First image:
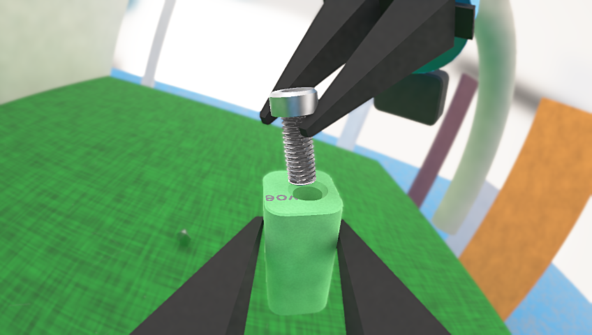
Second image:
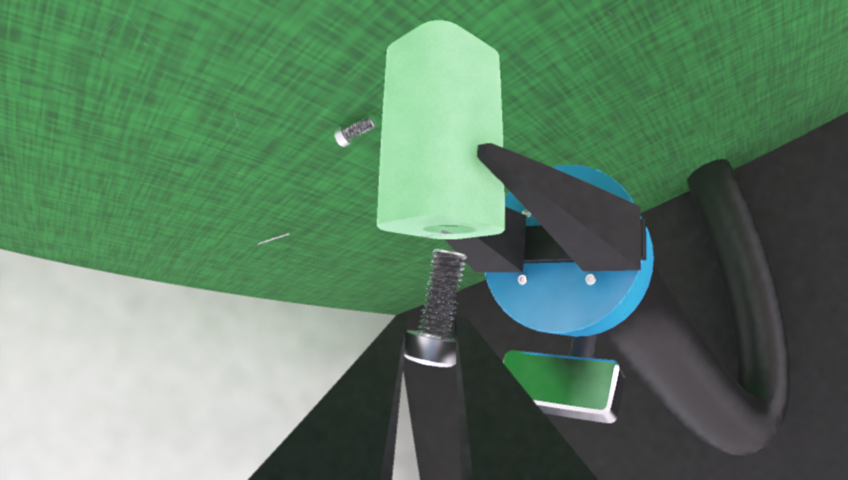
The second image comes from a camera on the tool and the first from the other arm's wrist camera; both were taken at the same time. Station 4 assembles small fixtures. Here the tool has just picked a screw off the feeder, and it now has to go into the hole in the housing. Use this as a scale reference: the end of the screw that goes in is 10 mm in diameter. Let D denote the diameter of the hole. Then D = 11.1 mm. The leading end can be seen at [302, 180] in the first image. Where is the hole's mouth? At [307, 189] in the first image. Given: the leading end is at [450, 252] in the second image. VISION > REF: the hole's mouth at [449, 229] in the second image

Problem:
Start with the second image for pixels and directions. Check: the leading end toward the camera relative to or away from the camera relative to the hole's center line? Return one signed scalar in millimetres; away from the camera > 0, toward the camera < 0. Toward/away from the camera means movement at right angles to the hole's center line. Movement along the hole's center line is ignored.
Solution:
+4.3

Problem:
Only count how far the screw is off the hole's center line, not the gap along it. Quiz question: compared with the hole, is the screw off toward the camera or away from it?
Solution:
Away from it

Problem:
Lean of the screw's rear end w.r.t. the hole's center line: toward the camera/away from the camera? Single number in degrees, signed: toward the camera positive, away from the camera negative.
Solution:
0

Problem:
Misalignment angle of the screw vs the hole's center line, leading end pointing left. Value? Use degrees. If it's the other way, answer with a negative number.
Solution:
-10

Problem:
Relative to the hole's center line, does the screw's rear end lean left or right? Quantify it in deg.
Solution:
left, 10 deg
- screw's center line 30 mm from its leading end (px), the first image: [293, 93]
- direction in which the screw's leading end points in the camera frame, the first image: [0.10, 0.93, 0.37]
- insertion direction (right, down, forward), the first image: [-0.04, 0.89, 0.46]
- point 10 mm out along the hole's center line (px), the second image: [449, 266]
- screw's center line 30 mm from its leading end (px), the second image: [429, 357]
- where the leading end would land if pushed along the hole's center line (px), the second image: [450, 232]
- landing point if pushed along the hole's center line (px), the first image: [301, 194]
